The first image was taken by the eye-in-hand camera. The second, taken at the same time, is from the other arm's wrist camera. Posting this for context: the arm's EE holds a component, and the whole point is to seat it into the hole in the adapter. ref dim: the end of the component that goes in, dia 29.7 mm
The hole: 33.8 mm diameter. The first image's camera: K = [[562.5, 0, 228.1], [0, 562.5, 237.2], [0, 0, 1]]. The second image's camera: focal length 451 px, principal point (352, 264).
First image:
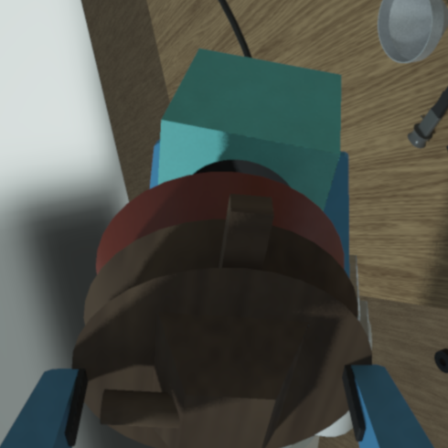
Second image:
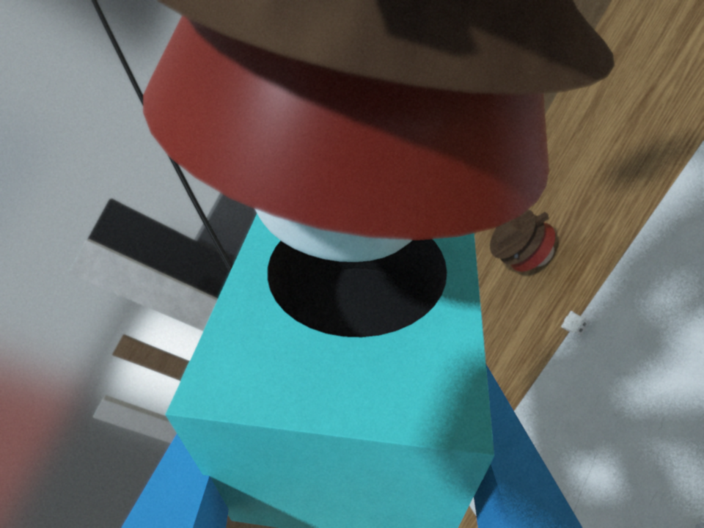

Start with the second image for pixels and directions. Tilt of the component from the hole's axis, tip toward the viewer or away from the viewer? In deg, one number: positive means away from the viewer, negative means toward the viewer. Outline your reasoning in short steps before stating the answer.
If it were straight, the component would be seen about 53° from end-on
It's seen about 54° from end-on
Its back end leans 54 - 53 = 1° away from the viewer, so its tip points toward the viewer
So: -1
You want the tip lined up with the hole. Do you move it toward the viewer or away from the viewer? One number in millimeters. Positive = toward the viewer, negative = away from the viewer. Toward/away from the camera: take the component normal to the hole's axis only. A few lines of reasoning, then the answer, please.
The second image: tip at (338, 205), hole at (356, 264)
The first image: tip at (219, 229), hole at (238, 211)
Let g be the gap along the axis, d the offset away from the second image's camera, and s the offset to the right in the second image
s ≈ -3.2 mm
In the second image it looks 10.4 mm out along the axis: 0.71 g + 0.7 d + 0.02 s = 10.4
In the first image it looks 5.6 mm out along the axis: 0.61 g - 0.77 d - 0.16 s = 5.6
Solving: g = 11.9 mm, d = 2.8 mm
So: 2.8
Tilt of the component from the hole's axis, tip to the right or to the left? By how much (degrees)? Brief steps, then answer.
Tip at (338, 205)
30 mm back along its center line: (373, 20)
If it were straight, that would be at (330, 17)
The difference has a component of 42.7 px to the right
At about 7.74 px/mm, that's 42.7 / 7.74 = 5.5 mm
Its back end leans asin(5.5 / 30) = 11° that way, so its tip points to the left
So: Left, 11°
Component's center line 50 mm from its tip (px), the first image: (223, 391)
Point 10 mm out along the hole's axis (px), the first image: (233, 234)
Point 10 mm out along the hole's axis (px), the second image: (356, 223)
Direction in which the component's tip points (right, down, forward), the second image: [-0.17, 0.71, 0.68]
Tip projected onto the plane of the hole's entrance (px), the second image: (340, 254)
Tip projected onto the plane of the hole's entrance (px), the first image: (227, 202)
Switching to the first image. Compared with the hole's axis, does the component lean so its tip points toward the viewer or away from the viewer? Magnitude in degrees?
Away, 3°
